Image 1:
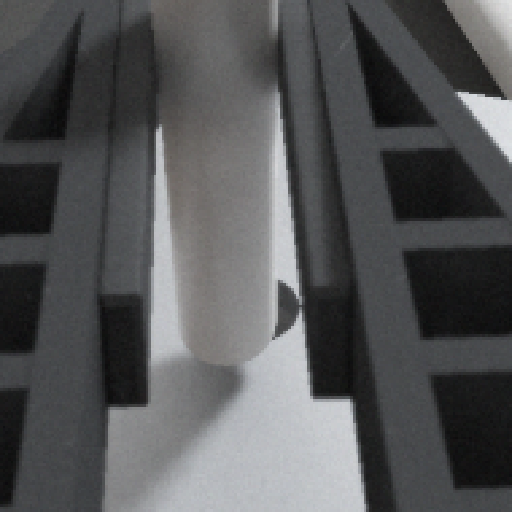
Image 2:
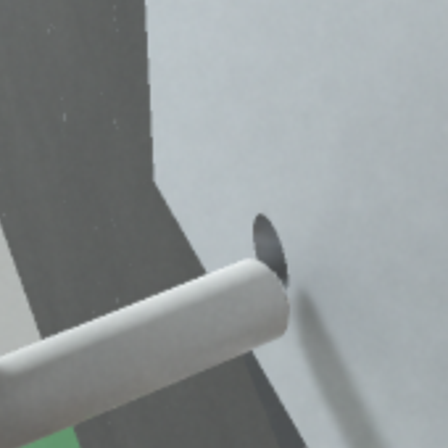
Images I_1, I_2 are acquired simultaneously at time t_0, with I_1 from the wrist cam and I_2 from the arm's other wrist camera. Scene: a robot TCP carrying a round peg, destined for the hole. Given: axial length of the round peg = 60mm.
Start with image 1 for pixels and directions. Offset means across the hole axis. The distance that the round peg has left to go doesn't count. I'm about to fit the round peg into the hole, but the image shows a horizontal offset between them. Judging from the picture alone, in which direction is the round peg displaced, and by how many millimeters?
Left, 2 mm.

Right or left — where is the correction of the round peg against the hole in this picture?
Right

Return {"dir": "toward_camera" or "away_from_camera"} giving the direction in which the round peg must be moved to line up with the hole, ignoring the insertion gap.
{"dir": "away_from_camera"}

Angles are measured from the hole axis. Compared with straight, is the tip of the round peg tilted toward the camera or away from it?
The tip is tilted 15.9° away from the camera.

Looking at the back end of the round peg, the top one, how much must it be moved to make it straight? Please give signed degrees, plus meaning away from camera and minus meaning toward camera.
+15.9°
